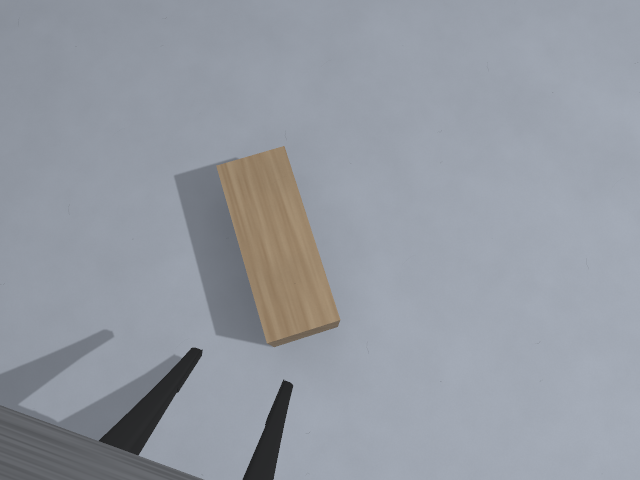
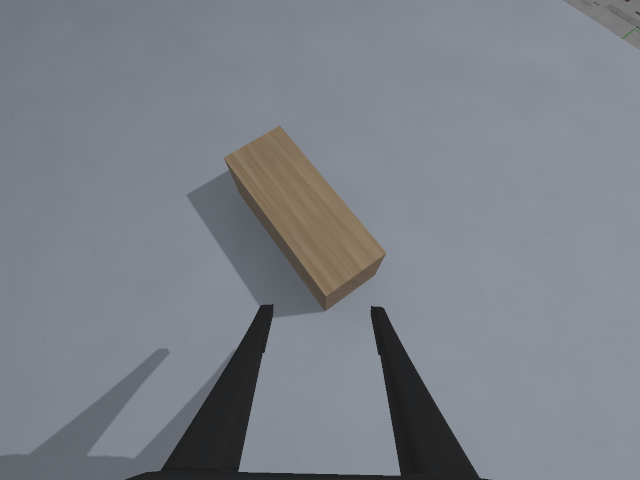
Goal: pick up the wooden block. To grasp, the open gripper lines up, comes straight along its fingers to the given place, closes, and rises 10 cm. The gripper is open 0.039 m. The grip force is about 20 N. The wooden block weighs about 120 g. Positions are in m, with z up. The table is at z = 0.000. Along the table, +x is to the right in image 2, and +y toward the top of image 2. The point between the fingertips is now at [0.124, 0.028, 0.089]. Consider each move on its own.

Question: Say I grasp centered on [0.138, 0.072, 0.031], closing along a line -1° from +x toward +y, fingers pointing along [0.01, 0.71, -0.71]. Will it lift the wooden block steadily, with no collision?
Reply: No.

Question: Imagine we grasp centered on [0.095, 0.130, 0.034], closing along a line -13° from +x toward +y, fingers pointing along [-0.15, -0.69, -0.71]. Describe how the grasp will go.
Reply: A finger hits the wooden block on the way in.
